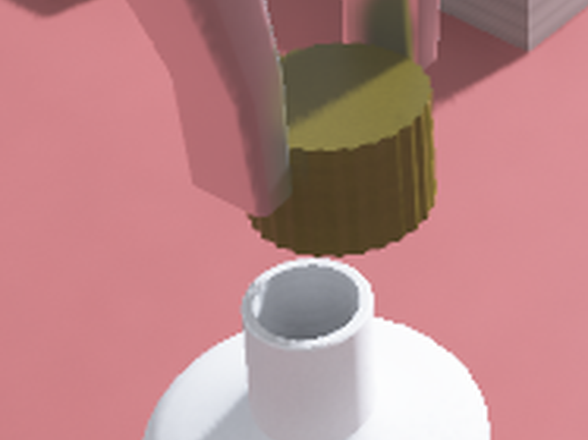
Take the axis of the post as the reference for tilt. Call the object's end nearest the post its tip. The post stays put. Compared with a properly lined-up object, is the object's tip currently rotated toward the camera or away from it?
The tip is rotated 5° toward the camera.
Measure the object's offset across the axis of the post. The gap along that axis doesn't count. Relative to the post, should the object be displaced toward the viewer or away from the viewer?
Toward the viewer
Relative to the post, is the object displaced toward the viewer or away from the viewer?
Away from the viewer
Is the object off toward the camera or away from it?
away
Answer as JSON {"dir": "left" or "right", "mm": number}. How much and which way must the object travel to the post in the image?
{"dir": "left", "mm": 5.1}
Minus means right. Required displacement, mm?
5.1 mm
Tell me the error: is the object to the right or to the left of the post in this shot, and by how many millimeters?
To the right, 5.1 millimeters
